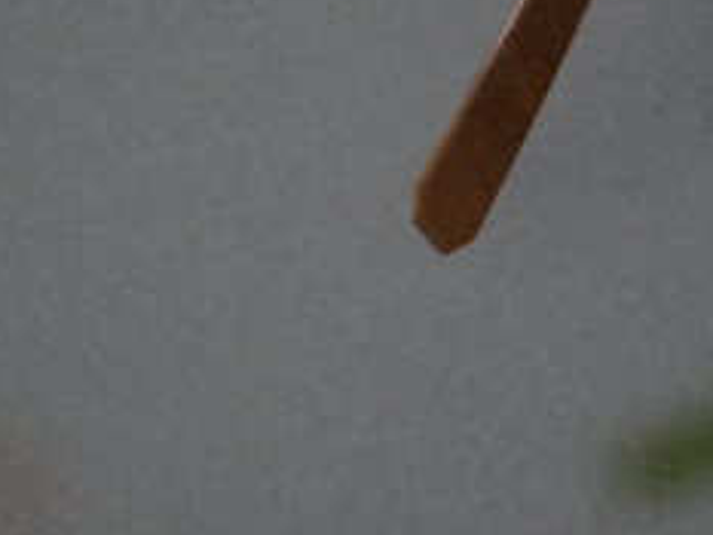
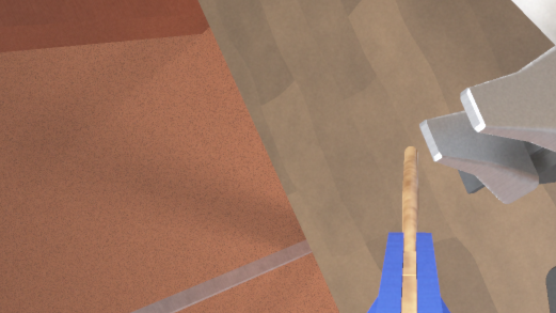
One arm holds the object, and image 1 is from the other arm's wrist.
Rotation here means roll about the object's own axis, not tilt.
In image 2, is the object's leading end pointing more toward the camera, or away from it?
Away
